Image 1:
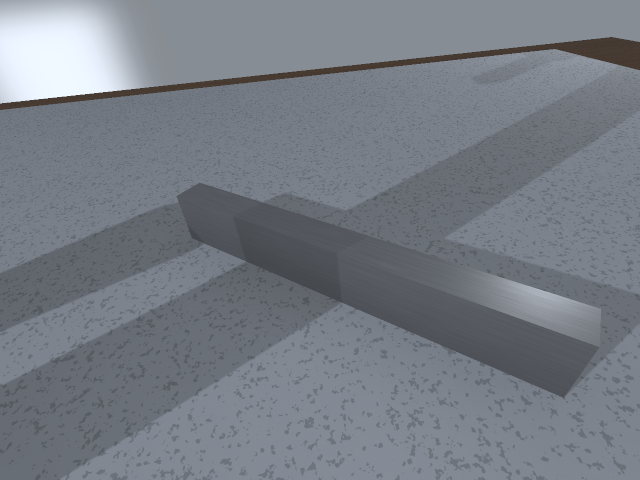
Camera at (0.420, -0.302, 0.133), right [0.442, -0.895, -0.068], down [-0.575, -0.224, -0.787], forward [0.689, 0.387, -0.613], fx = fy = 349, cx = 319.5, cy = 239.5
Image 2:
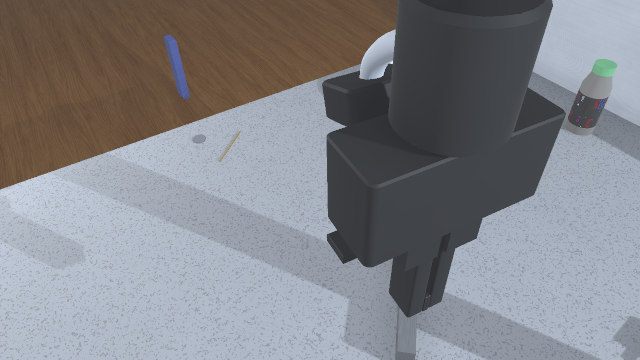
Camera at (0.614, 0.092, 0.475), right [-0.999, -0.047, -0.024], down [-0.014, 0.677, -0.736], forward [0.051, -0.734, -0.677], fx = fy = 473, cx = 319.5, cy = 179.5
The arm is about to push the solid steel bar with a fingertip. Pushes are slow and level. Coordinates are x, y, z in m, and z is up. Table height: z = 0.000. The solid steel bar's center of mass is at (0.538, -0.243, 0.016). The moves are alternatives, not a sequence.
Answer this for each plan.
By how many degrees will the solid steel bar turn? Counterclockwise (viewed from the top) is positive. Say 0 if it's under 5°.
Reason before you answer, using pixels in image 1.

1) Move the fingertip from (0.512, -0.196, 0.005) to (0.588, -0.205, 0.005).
Center of mass: (335, 263)
Path: (234, 286) to (314, 214)
Looking along the push, its line passes 0.044 m left of the center of mass.
Pushing on the left turns it clockwise.
Answer: -34

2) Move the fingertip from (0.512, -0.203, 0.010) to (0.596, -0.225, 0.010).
Center of mass: (335, 263)
Path: (241, 284) to (346, 207)
Looking along the push, its line passes 0.033 m left of the center of mass.
Pushing on the left turns it clockwise.
Answer: -41
